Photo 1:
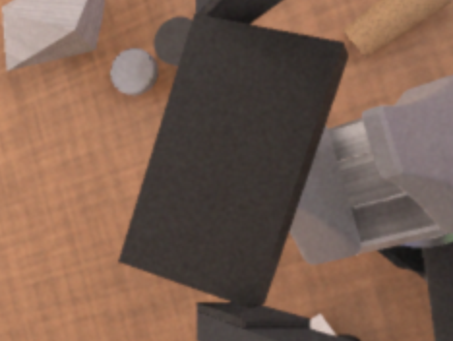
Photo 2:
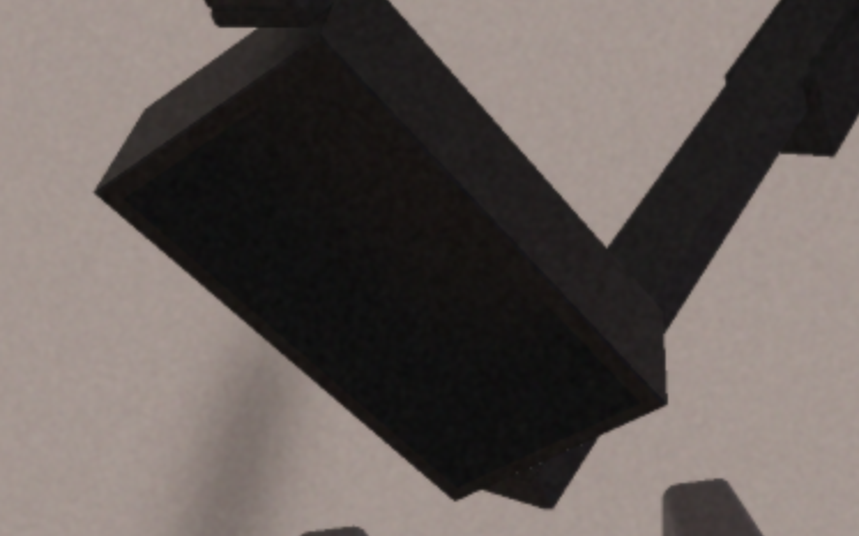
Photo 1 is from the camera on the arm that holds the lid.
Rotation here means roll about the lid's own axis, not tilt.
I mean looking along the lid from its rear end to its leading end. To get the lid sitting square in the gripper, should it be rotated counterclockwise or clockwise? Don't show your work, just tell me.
counterclockwise
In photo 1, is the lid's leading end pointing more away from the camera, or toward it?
away
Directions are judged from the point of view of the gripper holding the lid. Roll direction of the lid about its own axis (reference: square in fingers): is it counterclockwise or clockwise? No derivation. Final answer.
clockwise
